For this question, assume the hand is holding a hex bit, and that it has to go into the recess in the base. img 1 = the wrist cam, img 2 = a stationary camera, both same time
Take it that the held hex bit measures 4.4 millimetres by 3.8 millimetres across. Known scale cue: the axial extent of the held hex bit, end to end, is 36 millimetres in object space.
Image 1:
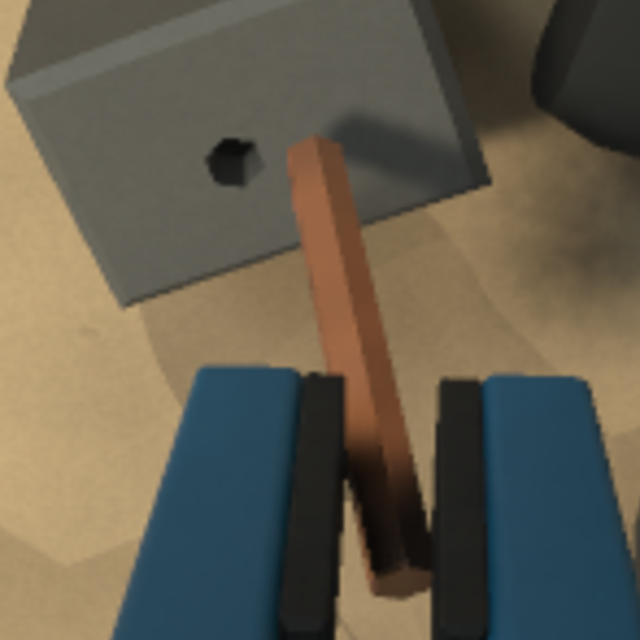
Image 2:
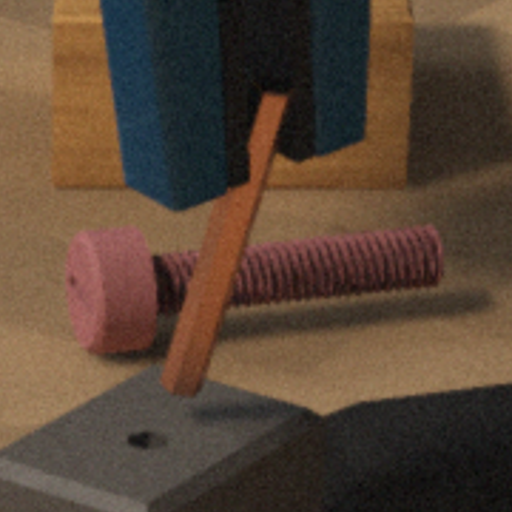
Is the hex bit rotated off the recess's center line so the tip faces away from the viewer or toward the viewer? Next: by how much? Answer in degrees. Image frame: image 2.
away, 10°

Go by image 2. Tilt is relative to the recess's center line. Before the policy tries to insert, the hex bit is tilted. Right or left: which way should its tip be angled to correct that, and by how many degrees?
Right, 13 degrees

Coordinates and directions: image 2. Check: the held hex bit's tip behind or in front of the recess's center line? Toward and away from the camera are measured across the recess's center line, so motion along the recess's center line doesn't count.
behind

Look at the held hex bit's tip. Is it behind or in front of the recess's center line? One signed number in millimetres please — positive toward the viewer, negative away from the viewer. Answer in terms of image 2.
-5.3

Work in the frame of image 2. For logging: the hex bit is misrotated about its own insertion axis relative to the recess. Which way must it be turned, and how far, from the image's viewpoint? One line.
counterclockwise 20 degrees

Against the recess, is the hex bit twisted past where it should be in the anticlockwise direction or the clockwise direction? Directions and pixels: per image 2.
clockwise
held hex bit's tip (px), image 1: (312, 154)
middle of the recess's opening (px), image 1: (234, 162)
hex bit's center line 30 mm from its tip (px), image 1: (385, 494)
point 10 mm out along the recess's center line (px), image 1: (236, 228)
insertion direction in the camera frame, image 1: [-0.07, -0.60, 0.80]
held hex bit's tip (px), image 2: (180, 387)
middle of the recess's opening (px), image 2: (148, 440)
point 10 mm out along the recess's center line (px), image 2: (149, 350)
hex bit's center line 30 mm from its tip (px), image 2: (256, 139)
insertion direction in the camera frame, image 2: [0.06, 0.91, 0.42]
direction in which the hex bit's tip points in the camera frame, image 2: [-0.13, 0.80, 0.59]
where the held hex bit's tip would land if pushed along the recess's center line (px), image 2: (179, 419)
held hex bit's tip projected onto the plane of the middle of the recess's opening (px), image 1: (310, 132)
